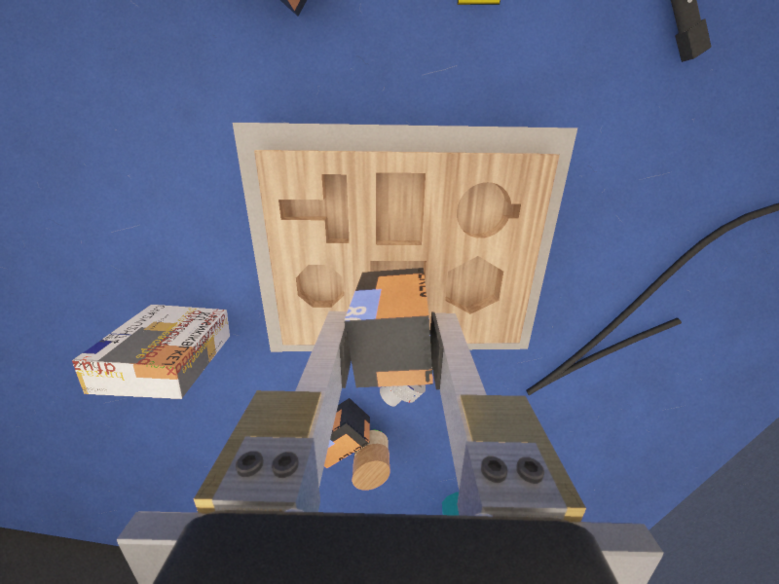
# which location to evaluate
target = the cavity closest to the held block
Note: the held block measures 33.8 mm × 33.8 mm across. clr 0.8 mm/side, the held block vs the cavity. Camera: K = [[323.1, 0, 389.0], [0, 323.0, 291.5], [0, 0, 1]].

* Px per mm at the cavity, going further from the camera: 1.4
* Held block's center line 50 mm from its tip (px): (390,346)
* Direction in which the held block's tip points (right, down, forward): [0.05, -0.41, 0.91]
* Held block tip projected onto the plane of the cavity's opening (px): (393,278)
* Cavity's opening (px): (397,286)
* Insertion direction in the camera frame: [-0.04, -0.41, 0.91]
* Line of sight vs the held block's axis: 25°
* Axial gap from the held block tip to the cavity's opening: 28 mm
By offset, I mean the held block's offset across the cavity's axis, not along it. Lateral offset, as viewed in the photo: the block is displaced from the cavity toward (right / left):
Left
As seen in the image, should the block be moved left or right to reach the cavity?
Right
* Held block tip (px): (395,297)
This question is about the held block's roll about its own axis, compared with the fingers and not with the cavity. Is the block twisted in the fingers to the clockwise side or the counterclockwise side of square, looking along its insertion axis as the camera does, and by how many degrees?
the counterclockwise side, 7 degrees
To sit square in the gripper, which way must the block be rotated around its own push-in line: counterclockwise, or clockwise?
It must be rotated clockwise, by 7 degrees.
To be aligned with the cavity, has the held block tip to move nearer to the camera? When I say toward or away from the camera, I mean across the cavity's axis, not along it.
No
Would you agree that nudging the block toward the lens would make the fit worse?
Yes
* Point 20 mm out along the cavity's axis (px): (399,299)
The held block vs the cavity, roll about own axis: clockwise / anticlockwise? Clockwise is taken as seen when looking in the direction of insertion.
Anticlockwise
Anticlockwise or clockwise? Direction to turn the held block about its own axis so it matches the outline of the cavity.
Clockwise
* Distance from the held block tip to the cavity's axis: 6 mm
